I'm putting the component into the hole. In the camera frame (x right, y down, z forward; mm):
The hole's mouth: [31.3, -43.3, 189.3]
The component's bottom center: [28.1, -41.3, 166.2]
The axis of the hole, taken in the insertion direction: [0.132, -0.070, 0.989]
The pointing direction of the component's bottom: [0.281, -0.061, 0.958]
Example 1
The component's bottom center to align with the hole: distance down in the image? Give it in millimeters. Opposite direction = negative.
0

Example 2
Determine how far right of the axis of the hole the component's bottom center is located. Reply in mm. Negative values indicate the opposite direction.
0

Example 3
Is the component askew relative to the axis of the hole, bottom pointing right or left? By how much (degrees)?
9° right

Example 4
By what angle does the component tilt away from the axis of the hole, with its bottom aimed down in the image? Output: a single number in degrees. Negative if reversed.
0
